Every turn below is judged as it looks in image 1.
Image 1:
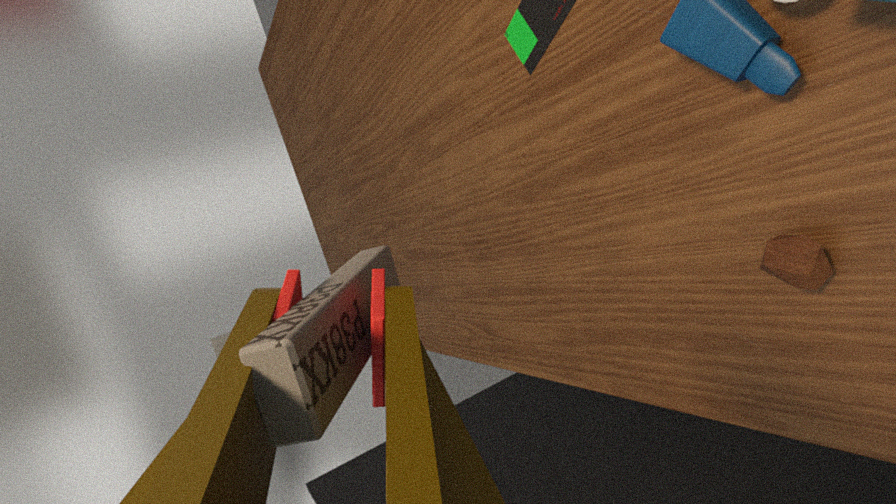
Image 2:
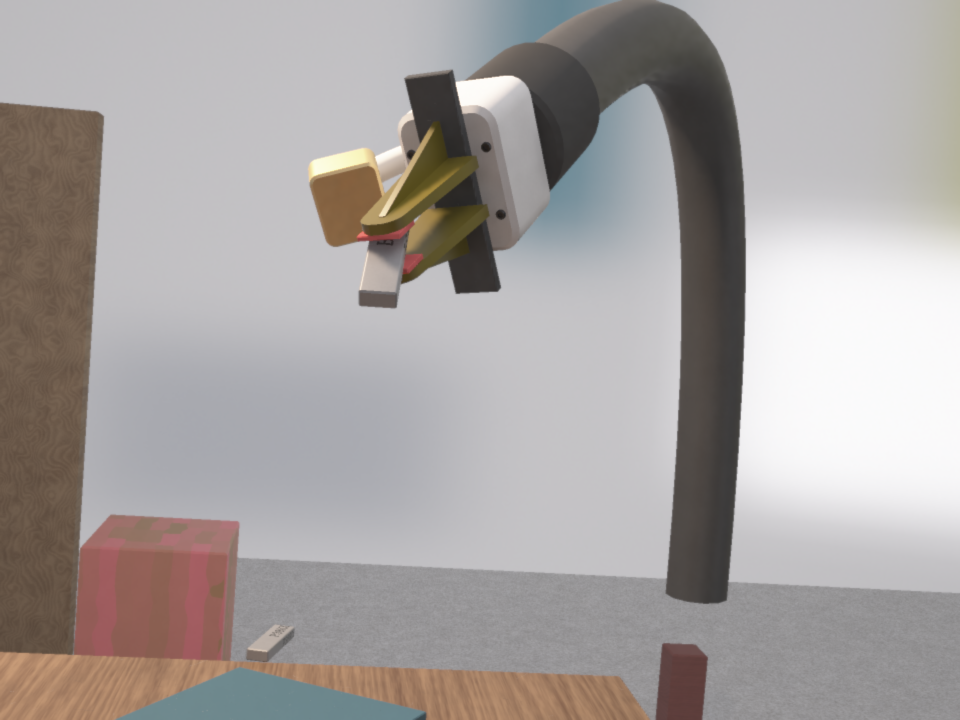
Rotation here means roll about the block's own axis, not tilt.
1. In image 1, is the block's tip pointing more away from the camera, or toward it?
away
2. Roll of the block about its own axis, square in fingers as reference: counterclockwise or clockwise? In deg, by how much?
counterclockwise, 16°
